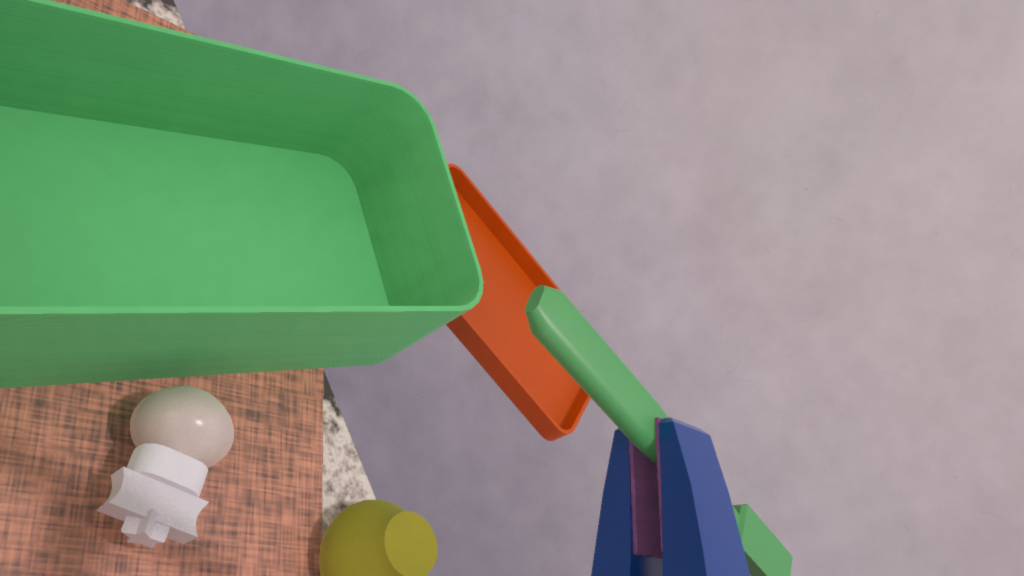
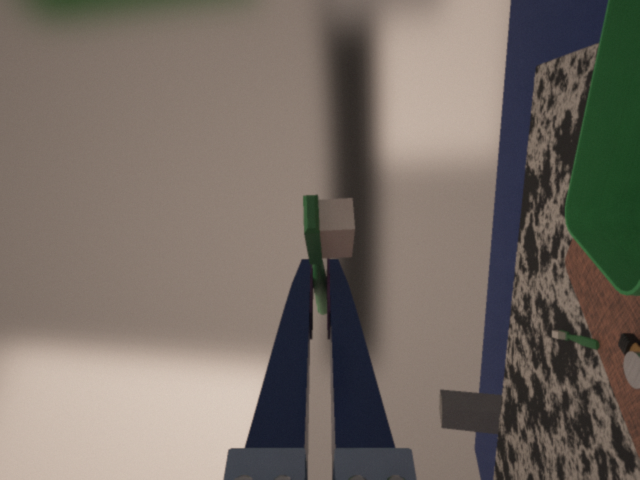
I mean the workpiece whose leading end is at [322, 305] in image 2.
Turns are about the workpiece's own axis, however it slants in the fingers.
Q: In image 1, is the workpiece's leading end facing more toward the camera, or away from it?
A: Toward
